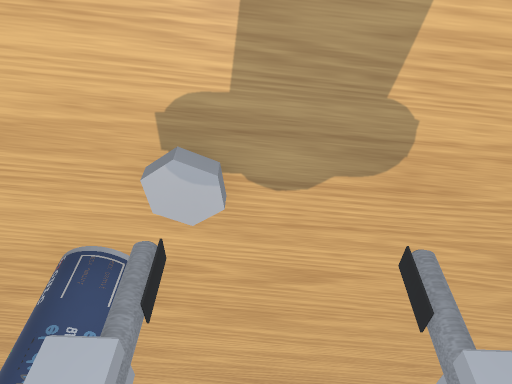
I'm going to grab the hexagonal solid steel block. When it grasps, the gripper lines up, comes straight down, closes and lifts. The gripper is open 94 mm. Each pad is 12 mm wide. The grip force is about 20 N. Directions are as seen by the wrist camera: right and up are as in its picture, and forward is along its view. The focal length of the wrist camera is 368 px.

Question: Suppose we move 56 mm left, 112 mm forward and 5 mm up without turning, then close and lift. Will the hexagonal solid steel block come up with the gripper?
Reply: No

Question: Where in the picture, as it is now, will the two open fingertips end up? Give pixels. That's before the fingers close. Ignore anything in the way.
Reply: [124, 217] and [257, 221]

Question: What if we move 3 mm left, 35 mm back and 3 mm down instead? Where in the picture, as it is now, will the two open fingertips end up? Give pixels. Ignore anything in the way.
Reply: [125, 275] and [438, 285]

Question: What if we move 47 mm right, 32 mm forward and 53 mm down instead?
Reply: [278, 348] and [474, 355]

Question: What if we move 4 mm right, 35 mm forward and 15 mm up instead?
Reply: [191, 208] and [383, 213]
